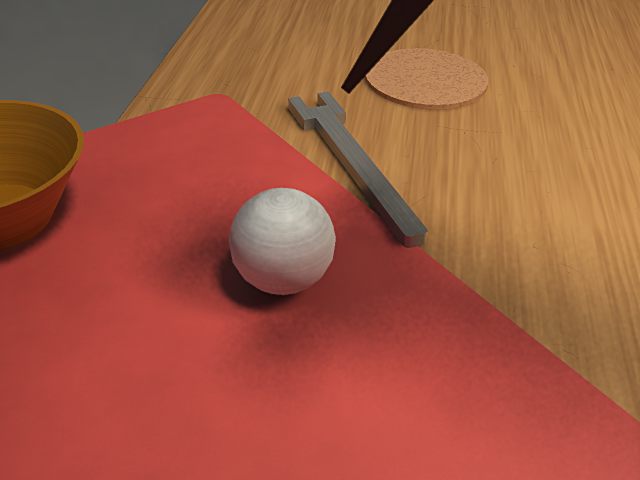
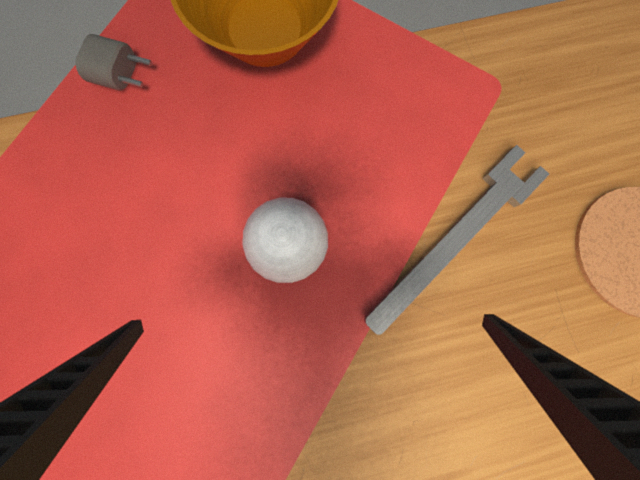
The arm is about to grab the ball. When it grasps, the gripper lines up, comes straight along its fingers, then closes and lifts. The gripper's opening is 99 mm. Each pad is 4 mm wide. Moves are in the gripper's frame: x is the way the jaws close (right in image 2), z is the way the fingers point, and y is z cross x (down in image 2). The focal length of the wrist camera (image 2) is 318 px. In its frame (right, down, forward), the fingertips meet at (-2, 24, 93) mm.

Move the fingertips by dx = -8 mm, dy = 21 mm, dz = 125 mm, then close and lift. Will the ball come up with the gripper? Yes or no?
Yes

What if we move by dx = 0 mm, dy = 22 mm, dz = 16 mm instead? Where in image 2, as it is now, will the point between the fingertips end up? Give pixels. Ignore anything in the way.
(314, 346)

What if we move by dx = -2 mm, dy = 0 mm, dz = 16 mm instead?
(309, 294)

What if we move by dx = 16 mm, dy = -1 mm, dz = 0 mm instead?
(370, 318)
